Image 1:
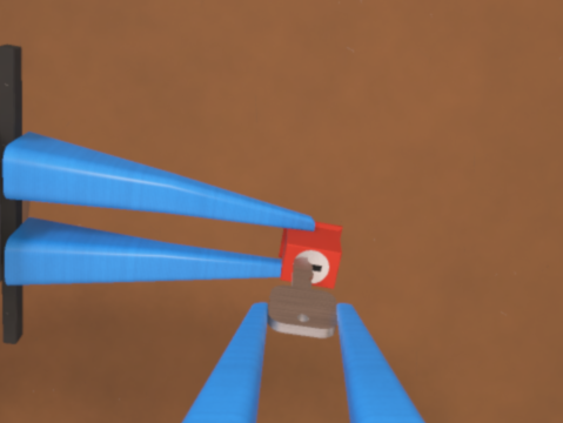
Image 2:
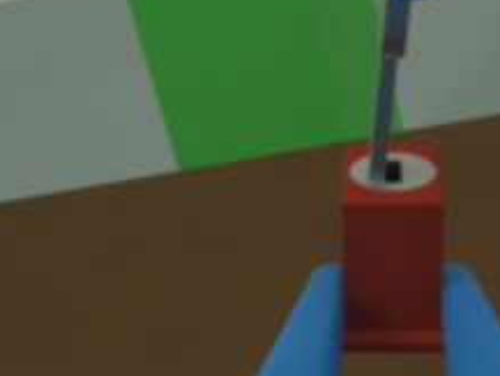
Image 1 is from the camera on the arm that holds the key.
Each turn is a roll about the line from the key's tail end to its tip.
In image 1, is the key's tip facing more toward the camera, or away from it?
away

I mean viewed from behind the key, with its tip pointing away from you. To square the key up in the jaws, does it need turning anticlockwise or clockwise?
anticlockwise
